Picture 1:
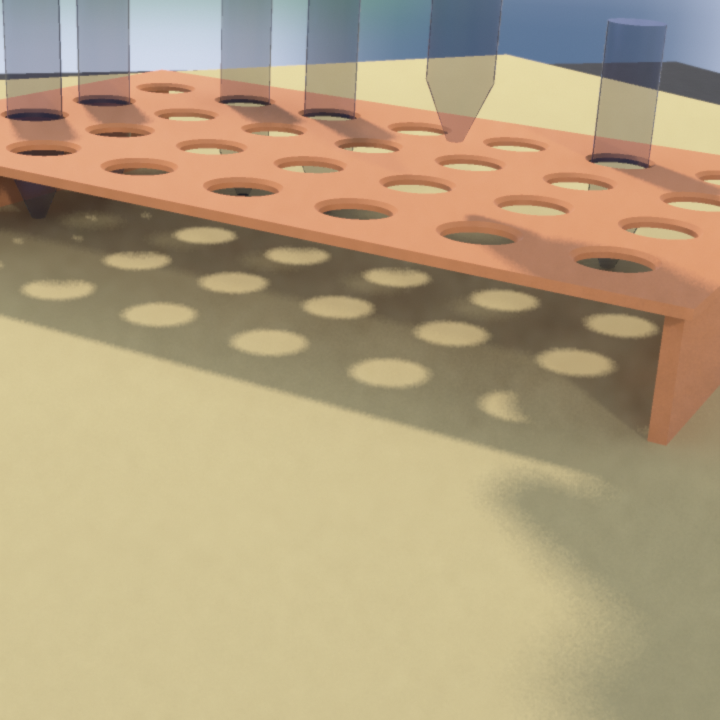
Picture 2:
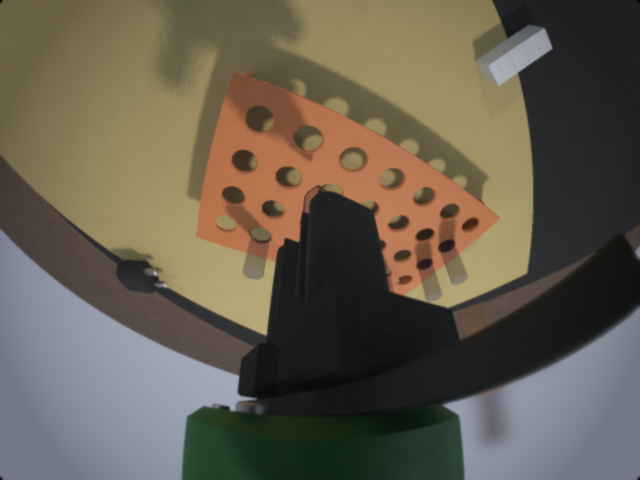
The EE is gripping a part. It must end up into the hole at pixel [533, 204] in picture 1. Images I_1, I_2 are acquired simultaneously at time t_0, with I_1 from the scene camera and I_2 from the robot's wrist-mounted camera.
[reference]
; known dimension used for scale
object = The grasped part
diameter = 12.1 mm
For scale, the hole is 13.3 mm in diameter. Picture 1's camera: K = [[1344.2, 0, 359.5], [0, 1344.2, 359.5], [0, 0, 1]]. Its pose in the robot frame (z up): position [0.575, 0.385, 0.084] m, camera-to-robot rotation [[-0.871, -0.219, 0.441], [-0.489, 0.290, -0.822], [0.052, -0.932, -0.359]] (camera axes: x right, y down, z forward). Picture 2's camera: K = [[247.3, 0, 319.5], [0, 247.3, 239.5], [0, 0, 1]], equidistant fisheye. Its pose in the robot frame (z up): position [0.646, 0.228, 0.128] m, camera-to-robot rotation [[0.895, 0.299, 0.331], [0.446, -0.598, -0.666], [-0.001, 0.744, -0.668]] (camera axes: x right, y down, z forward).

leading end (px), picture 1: (454, 140)
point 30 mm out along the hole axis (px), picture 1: (550, 38)
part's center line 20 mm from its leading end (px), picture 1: (464, 28)
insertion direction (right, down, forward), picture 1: [-0.05, 0.93, 0.36]
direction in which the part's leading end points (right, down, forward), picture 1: [-0.05, 0.89, 0.46]
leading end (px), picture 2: (318, 187)
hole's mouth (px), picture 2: (287, 178)
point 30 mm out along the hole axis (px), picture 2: (281, 218)
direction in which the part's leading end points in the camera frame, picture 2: [0.01, -0.67, 0.75]
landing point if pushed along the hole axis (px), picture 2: (318, 174)
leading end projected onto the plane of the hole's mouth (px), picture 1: (449, 202)

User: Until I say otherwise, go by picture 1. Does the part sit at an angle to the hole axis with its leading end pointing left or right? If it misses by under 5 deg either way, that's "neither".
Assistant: neither

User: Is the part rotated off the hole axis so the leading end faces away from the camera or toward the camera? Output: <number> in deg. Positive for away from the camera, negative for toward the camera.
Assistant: 6

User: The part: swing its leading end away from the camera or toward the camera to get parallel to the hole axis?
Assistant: toward

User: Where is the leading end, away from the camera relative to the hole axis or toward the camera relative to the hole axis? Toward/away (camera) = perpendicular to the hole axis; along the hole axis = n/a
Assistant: toward

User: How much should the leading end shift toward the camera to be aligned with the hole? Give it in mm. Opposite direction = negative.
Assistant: -3

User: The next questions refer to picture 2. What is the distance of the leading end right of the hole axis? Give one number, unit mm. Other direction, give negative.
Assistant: 15

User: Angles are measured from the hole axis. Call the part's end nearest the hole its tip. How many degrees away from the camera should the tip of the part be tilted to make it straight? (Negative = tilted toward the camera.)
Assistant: -6°

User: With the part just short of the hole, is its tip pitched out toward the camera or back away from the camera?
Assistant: Back away from the camera
